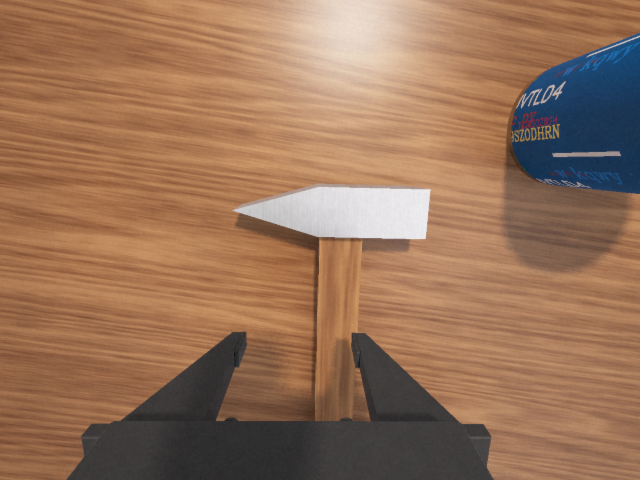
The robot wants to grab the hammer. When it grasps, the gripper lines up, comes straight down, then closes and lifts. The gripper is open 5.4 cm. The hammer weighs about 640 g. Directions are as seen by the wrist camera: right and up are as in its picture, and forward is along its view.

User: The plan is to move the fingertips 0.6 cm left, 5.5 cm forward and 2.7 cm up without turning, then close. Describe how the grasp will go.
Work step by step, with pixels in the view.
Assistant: Open fingertips: (254, 275) and (334, 276)
Their height above the table: 0.4 cm
Way in: a finger hits the hammer at (336, 291).
Answer: A finger hits the hammer on the way in.

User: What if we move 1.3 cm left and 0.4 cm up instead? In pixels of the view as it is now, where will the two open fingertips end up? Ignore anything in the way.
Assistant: (222, 330) and (326, 331)

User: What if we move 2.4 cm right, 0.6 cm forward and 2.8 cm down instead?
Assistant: (294, 387) and (395, 387)

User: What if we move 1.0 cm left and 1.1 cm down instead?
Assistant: (227, 359) and (332, 359)

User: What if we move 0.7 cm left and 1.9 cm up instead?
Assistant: (233, 302) and (337, 303)

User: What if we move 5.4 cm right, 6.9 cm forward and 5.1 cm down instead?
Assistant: (342, 382) and (417, 382)

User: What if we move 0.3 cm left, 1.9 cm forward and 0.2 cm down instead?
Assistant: (248, 332) and (343, 332)
